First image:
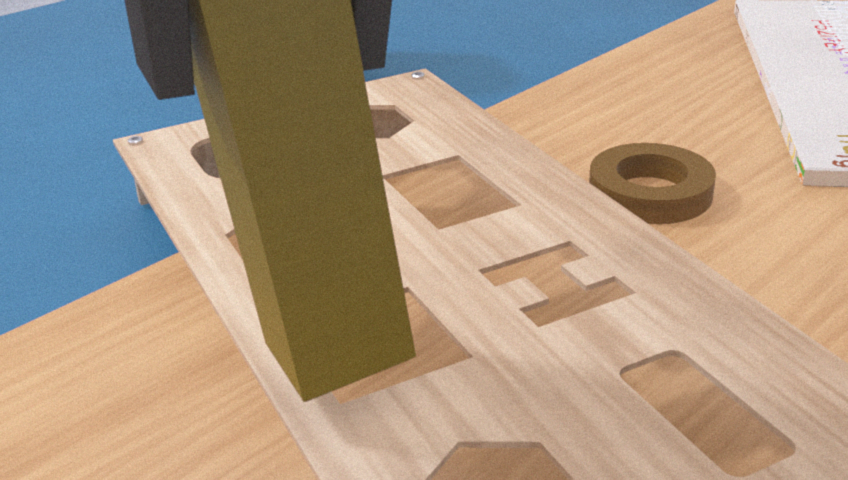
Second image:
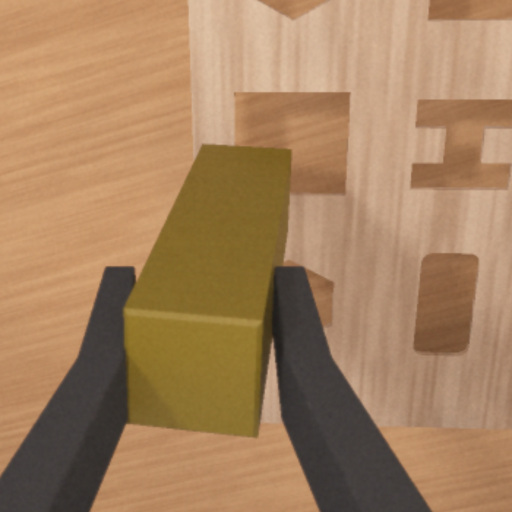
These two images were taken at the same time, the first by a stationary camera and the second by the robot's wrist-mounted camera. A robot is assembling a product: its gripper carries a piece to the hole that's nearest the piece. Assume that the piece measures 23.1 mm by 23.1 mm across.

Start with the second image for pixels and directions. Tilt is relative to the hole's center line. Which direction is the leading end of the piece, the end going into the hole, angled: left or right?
right

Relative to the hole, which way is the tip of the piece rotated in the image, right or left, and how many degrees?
Right, 5 degrees

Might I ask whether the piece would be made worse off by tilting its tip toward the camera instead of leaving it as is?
No

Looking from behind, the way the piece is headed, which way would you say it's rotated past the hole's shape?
Clockwise.

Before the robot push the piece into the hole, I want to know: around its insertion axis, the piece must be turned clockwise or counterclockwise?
Counterclockwise

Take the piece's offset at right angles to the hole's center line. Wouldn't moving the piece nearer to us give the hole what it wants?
Yes

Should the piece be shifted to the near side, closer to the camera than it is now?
Yes

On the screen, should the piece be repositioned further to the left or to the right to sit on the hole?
It should be repositioned further to the right.

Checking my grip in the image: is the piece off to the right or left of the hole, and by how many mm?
Left, 11.9 mm
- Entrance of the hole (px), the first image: [376, 340]
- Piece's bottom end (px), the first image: [339, 353]
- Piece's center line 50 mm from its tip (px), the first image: [285, 117]
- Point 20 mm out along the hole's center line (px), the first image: [371, 260]
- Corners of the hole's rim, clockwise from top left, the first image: [285, 325], [408, 286], [473, 357], [340, 404]
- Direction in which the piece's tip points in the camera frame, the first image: [0.15, 0.86, 0.48]
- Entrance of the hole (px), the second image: [291, 145]
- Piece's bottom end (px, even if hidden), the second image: [246, 186]
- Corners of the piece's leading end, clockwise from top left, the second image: [206, 145], [288, 150], [285, 227], [205, 221]
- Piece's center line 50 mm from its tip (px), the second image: [220, 276]
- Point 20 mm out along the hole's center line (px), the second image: [293, 178]
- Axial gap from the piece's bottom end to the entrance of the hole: 7.2 mm
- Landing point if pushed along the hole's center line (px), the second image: [246, 174]
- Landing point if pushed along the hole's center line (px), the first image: [342, 381]

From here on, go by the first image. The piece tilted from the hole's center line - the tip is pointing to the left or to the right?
Right

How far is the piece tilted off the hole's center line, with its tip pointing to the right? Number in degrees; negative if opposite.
6
